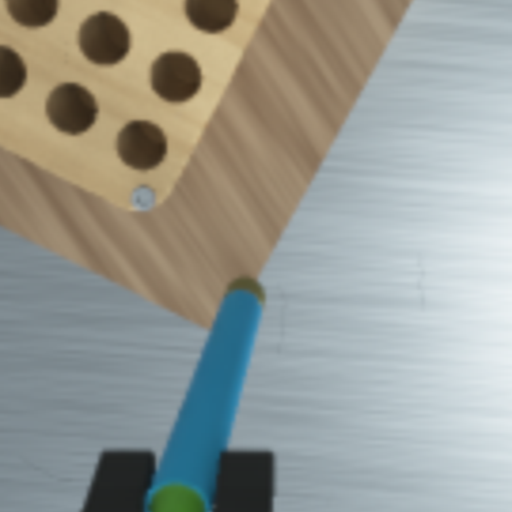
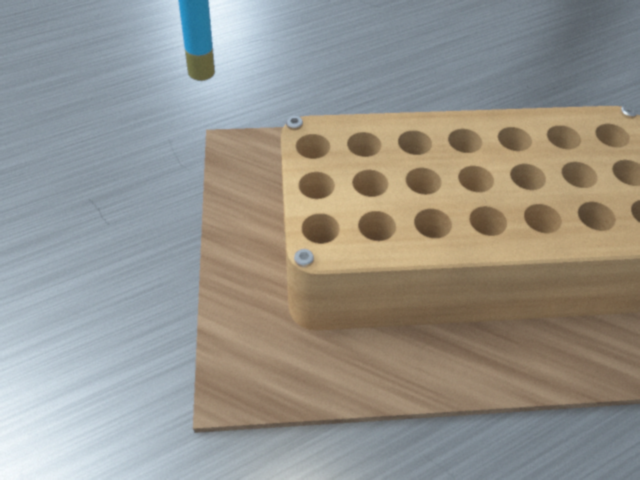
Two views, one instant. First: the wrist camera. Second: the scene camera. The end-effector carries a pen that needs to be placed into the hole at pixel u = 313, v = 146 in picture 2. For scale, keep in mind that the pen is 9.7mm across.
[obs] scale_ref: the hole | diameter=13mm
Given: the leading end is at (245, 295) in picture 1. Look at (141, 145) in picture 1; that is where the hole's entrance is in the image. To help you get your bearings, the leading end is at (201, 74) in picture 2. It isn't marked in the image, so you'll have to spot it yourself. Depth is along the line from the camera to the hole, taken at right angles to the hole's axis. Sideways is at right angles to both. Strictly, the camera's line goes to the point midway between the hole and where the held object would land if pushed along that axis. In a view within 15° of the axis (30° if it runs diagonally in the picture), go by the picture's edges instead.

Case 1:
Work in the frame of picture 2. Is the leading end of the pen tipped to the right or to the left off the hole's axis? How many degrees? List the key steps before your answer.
Leading end at (201, 74)
20 mm back along its center line: (196, 26)
If it were straight, that would be at (194, 25)
The difference has a component of 2.5 px to the right
At about 3.07 px/mm, that's 2.5 / 3.07 = 0.8 mm
Its back end leans asin(0.8 / 20) = 2° that way, so its leading end points to the left
=> Left, 2 deg

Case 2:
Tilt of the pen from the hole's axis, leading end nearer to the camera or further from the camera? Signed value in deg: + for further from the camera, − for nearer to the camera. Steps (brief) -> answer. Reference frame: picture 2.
Leading end at (201, 74)
20 mm back along its center line: (196, 26)
If it were straight, that would be at (194, 25)
The difference has a component of 0.7 px nearer to the camera
At about 1.85 px/mm, that's 0.7 / 1.85 = 0.4 mm
Its back end leans asin(0.4 / 20) = 1° that way, so its leading end points further from the camera
=> +1

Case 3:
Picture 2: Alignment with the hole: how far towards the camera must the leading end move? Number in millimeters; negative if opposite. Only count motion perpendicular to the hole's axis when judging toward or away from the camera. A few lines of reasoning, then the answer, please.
Picture 2: leading end at (201, 74), hole at (313, 146)
Picture 1: leading end at (245, 295), hole at (141, 145)
Let g be the gap along the axis, d the offset away from picture 2's camera, and s the offset to the right in picture 2
s ≈ -38.3 mm
In picture 2 it looks 24.5 mm out along the axis: 0.7 g + 0.71 d + 0.08 s = 24.5
In picture 1 it looks 12.3 mm out along the axis: 0.25 g + 0.94 d + 0.23 s = 12.3
Solving: g = 22.7 mm, d = 16.4 mm
=> +16.4

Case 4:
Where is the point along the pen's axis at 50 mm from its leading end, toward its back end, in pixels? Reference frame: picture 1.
(221, 369)

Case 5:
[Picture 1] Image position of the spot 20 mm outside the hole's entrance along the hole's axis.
(128, 161)

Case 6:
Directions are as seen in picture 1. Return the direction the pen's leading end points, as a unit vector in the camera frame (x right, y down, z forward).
[0.05, -0.29, 0.96]

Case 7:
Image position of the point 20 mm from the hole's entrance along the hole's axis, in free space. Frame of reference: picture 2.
(313, 105)

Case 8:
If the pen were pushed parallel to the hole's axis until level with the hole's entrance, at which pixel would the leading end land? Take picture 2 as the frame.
(209, 121)

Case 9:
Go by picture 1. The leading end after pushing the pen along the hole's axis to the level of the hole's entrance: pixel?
(251, 267)

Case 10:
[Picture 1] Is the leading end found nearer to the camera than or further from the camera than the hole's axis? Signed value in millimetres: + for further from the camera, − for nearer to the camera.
+18.1

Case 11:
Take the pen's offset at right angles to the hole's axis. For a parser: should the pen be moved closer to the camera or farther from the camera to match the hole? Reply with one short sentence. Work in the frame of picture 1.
It should be moved closer to the camera.
